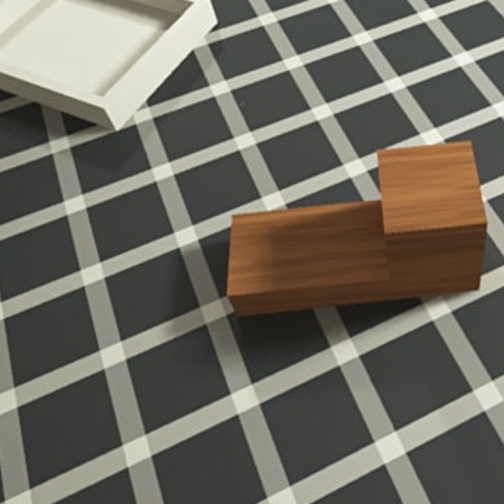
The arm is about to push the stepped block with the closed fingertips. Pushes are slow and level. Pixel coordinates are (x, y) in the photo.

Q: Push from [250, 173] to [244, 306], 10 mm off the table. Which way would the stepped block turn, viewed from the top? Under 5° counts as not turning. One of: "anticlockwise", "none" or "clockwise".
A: anticlockwise
